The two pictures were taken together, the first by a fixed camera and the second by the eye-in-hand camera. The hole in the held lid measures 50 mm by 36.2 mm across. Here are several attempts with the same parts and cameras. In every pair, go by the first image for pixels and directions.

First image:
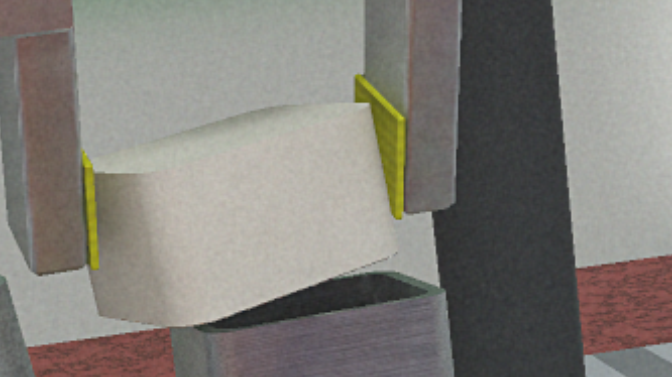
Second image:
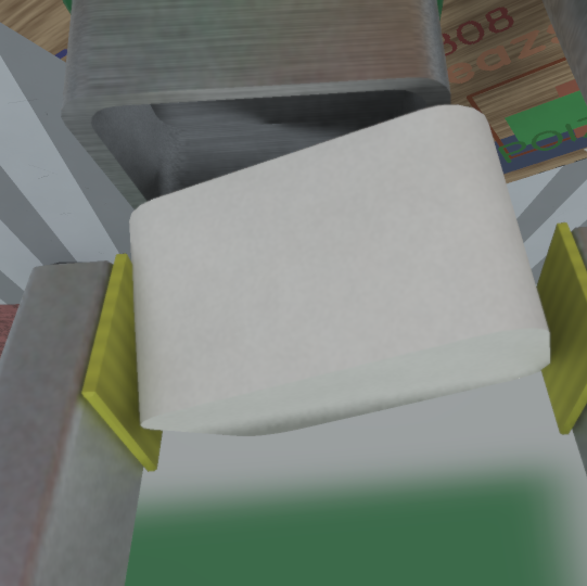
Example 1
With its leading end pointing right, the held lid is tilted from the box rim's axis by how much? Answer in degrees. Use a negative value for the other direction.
+5
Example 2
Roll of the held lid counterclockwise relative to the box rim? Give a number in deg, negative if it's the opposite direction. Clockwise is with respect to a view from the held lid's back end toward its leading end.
+17
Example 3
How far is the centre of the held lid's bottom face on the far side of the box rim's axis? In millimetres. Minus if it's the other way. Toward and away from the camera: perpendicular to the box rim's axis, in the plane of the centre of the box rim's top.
+8.3
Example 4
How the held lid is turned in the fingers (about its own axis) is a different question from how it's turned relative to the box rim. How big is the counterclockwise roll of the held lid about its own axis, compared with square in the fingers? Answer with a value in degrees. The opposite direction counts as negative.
+17
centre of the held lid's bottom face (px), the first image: (248, 282)
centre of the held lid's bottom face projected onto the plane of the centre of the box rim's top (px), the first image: (250, 298)

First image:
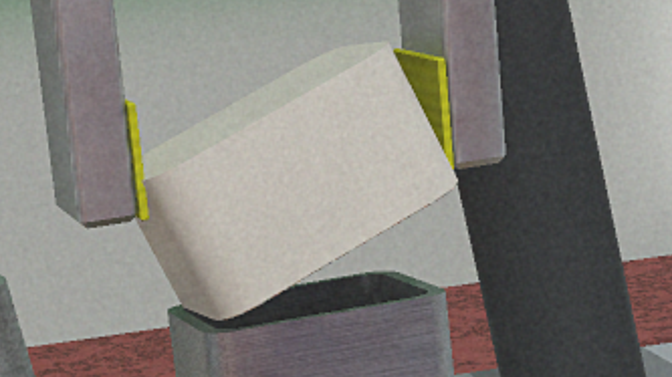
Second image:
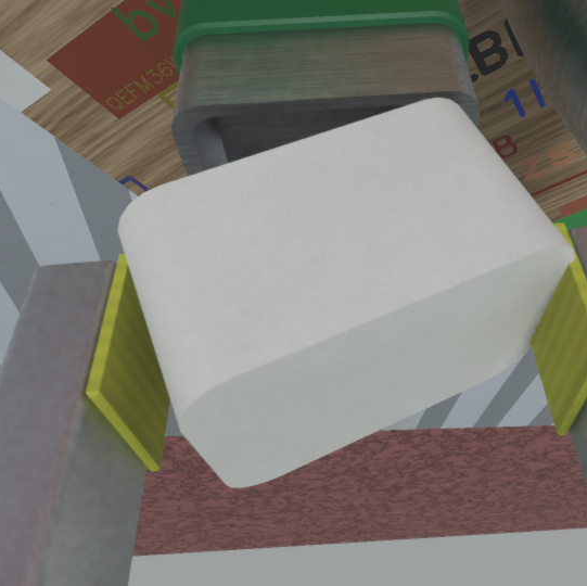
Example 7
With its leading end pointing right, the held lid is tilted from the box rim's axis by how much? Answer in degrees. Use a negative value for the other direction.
+21
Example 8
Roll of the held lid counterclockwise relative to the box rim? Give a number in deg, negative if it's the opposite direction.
0
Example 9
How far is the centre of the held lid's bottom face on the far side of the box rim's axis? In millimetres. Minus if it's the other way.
+1.6
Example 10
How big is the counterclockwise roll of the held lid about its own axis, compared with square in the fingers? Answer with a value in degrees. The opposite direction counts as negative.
-1
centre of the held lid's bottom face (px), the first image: (317, 245)
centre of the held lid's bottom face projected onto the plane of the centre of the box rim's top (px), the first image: (322, 296)

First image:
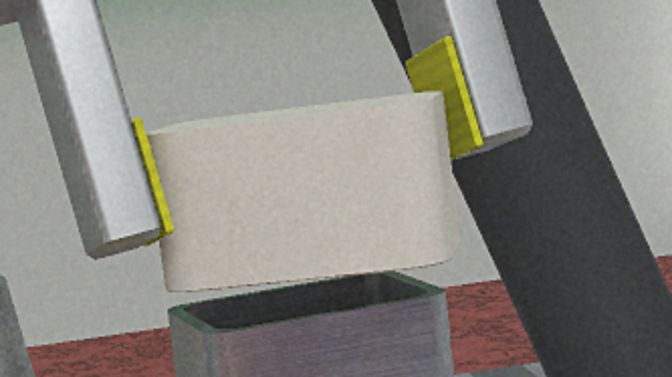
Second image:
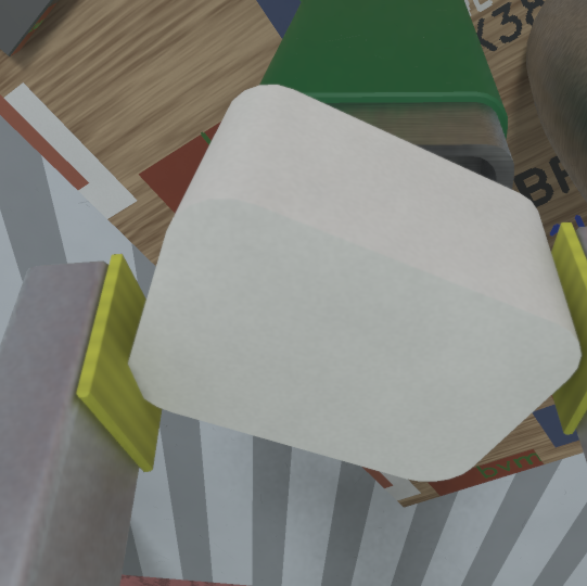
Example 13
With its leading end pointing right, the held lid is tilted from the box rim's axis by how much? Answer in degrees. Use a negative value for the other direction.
+1
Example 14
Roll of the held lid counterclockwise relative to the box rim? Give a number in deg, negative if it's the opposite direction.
-27
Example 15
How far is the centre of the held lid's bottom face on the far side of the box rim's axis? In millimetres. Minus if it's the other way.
-2.5
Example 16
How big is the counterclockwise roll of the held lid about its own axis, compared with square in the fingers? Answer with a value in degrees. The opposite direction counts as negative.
-27
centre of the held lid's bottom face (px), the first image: (315, 265)
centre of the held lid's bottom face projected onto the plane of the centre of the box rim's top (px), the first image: (320, 300)

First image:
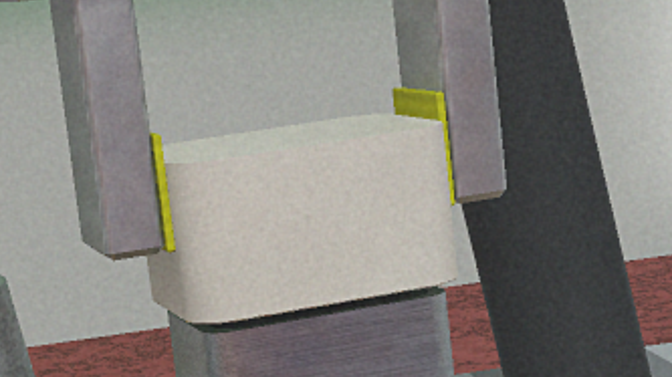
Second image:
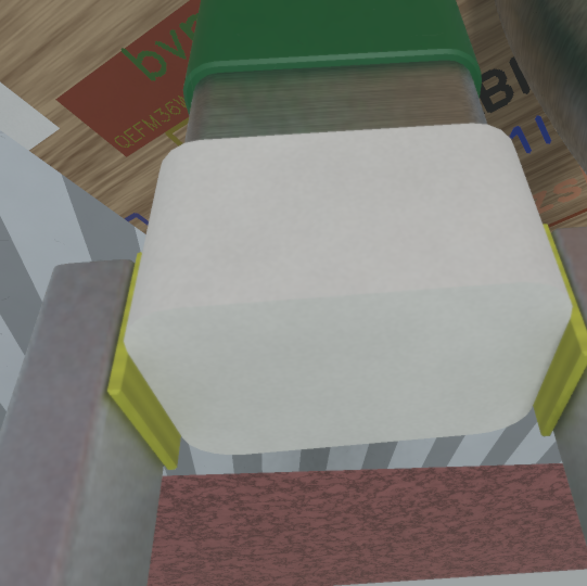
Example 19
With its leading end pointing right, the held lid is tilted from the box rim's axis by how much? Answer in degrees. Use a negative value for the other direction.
0
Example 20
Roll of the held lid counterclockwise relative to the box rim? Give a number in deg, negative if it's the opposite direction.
0
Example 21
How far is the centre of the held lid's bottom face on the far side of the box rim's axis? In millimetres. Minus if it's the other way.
0.0
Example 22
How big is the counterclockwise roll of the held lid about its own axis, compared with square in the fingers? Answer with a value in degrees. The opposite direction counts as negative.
0
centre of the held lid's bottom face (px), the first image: (302, 288)
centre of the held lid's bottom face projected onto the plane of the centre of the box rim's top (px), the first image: (303, 300)

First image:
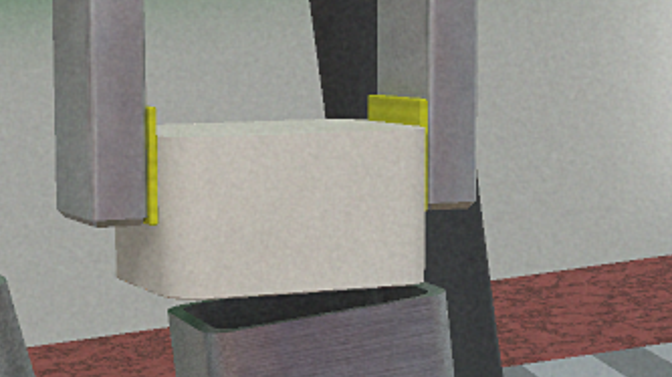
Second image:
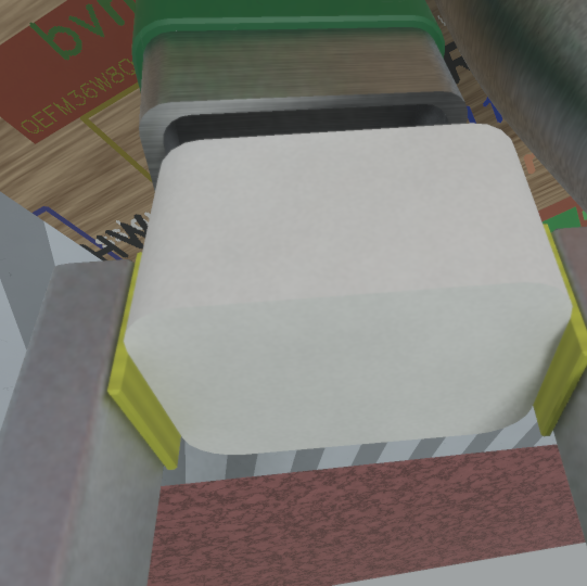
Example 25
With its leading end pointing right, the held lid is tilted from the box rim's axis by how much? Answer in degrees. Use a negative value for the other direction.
-6
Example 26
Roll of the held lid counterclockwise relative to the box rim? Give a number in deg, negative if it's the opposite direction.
+6
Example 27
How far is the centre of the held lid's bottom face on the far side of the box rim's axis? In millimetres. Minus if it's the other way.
+3.9
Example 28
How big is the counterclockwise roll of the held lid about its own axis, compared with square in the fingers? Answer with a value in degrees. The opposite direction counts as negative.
0
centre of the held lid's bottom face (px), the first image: (268, 279)
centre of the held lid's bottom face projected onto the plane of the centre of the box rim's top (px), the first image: (270, 300)

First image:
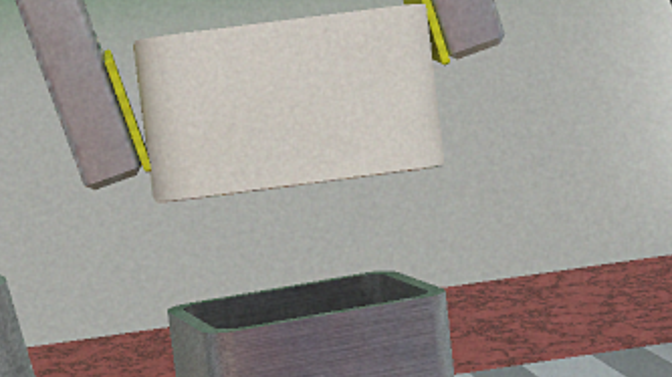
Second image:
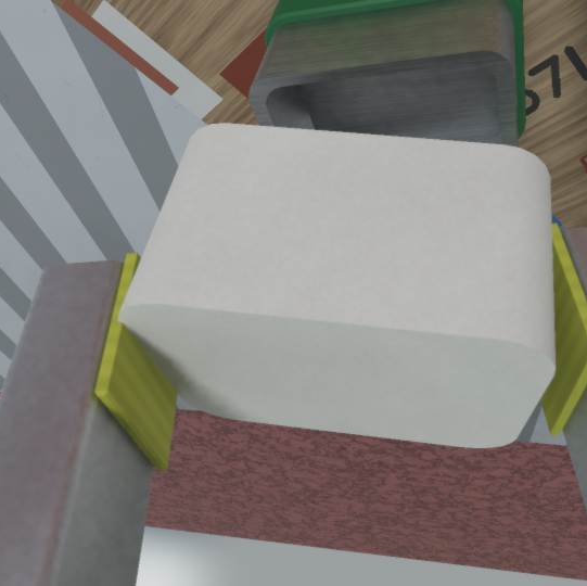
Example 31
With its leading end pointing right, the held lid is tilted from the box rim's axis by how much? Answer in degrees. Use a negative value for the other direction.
0
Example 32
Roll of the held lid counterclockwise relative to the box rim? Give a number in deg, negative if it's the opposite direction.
-12
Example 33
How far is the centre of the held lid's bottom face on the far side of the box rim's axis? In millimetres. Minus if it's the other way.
-3.2
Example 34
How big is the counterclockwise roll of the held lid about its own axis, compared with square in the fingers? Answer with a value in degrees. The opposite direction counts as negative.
+1
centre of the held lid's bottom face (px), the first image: (294, 181)
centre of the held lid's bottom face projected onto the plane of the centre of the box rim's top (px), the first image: (308, 302)
